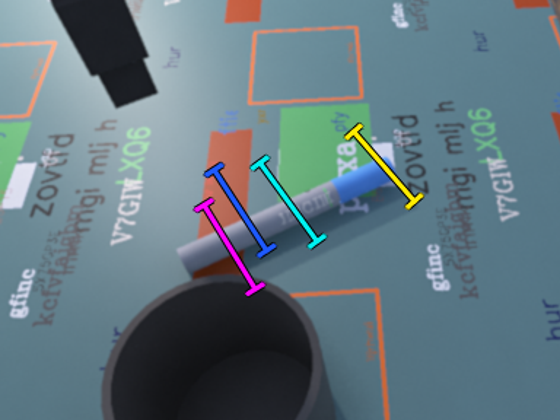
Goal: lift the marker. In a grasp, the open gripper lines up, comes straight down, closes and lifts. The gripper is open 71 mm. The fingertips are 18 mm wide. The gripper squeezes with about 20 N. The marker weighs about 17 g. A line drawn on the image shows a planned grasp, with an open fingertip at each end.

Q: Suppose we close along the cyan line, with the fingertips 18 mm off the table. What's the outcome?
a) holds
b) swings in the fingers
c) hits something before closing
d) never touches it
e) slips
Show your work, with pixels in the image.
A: Open fingertips: (260, 162) and (317, 241)
Way in: clear.
Between the pads: nothing. They close 2 mm short of it.
Answer: d
